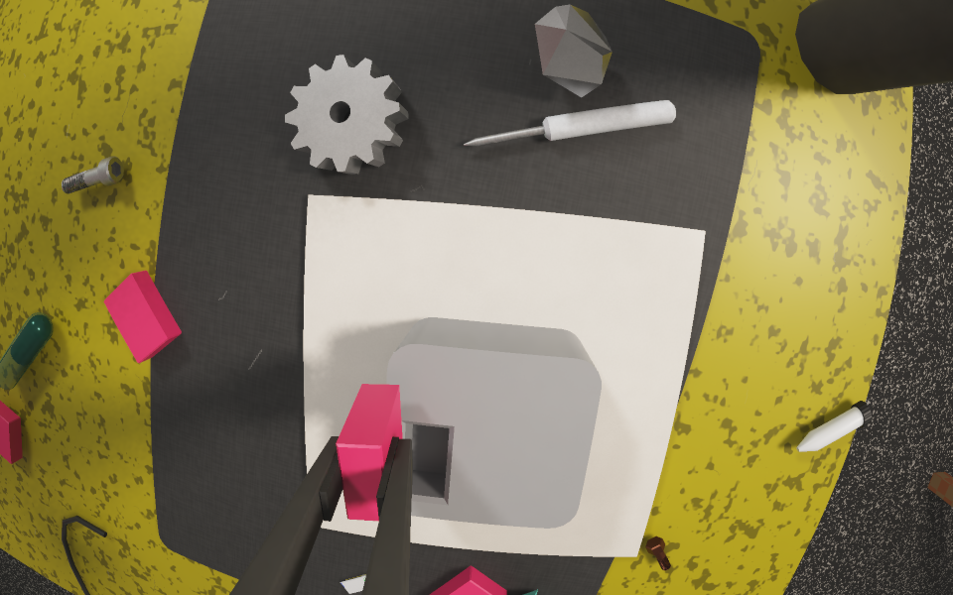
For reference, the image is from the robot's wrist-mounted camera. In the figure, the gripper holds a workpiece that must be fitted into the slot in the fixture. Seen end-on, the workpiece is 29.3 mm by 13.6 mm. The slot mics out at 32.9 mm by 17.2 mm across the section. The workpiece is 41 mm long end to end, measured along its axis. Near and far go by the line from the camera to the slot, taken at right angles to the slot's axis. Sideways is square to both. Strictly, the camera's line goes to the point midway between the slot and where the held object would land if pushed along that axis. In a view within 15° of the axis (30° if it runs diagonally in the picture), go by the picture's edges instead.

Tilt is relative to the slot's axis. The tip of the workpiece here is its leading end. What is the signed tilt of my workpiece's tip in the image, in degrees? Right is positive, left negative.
-5°

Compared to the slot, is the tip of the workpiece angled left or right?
Left.

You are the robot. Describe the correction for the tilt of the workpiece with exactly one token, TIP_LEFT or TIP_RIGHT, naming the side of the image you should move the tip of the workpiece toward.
TIP_RIGHT

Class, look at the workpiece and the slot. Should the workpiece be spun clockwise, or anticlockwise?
clockwise

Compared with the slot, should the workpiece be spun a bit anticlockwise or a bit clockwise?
clockwise

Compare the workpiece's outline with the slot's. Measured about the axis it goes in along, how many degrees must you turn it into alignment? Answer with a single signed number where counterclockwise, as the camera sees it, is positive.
-4 degrees

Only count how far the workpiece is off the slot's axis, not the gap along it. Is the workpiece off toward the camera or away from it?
toward

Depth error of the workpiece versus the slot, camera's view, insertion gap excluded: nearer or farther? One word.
nearer

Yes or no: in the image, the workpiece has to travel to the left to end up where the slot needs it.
No

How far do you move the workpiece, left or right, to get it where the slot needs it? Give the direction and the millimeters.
21.1 mm right

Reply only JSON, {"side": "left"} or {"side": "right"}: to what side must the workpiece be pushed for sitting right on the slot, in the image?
{"side": "right"}

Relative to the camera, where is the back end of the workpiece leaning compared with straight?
Away from the camera

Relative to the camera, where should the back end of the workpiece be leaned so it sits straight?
Toward the camera
